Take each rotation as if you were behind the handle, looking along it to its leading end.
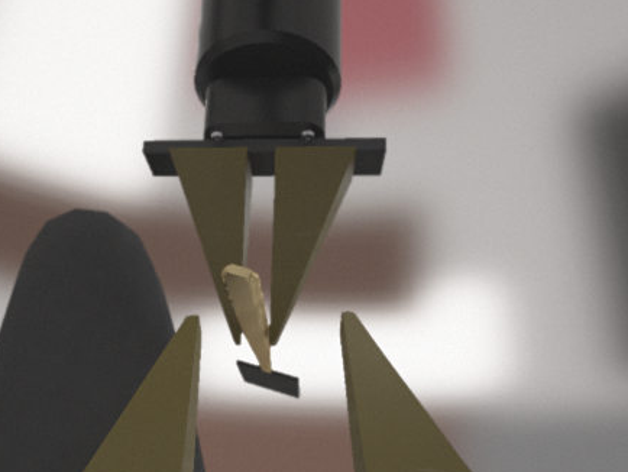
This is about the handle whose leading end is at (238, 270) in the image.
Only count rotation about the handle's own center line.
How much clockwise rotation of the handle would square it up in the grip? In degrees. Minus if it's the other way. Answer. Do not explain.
16
